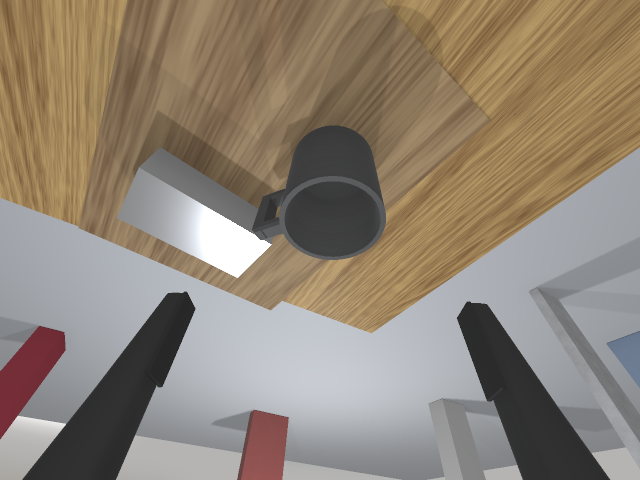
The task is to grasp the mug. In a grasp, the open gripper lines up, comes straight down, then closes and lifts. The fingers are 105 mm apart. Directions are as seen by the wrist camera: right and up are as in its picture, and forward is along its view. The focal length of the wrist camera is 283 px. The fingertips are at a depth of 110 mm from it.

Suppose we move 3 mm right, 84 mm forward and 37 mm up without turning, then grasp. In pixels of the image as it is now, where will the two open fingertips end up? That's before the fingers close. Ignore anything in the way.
(251, 221) and (404, 225)

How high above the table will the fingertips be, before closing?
73 mm

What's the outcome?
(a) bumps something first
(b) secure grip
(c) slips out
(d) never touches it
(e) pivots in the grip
b
